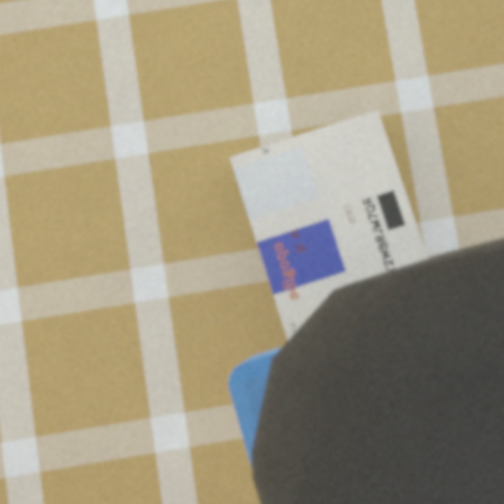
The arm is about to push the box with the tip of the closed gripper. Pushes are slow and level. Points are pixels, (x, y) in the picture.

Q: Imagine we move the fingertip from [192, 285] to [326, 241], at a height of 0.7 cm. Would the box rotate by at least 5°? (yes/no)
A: no
